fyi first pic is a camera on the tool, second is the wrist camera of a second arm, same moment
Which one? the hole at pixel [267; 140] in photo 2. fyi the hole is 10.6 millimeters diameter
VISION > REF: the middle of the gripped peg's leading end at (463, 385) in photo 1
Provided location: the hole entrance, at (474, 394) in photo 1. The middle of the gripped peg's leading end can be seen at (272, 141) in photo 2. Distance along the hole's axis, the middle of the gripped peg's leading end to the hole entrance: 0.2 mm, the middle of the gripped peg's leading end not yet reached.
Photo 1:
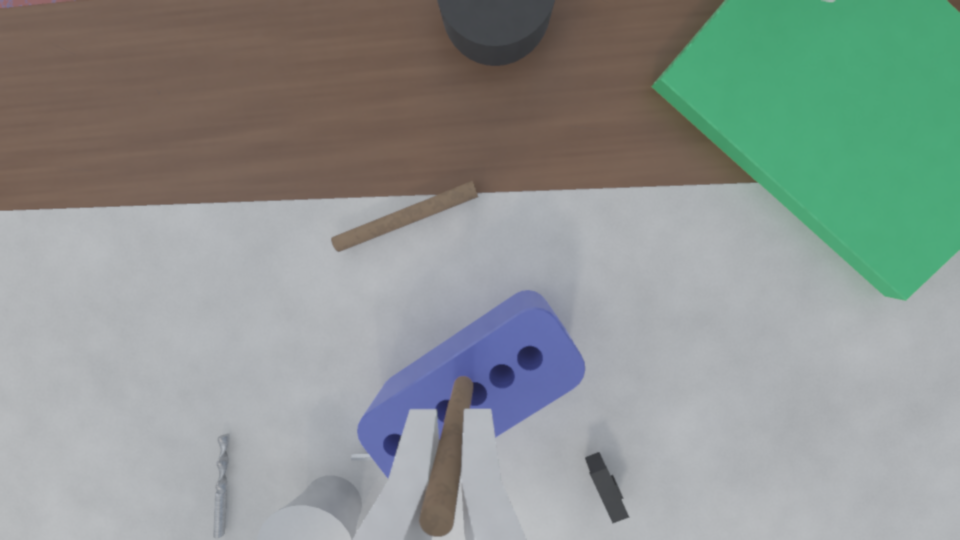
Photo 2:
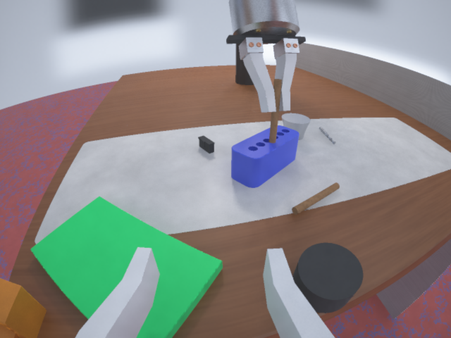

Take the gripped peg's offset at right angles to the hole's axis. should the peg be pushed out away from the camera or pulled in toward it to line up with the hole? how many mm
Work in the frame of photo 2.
pushed out away from the camera, 1.7 mm
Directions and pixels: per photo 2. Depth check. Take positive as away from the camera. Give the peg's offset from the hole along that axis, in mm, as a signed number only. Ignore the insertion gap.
-1.7
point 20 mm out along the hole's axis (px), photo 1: (471, 419)
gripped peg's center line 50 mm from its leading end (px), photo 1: (448, 460)
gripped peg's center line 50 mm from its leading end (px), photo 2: (276, 99)
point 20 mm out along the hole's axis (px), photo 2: (268, 124)
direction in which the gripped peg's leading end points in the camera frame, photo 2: [0.00, 0.84, 0.54]
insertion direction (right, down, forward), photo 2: [0.00, 0.84, 0.54]
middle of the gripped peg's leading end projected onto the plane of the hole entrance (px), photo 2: (272, 141)
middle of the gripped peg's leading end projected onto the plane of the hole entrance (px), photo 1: (463, 385)
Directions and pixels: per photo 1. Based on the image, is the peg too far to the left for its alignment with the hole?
Yes
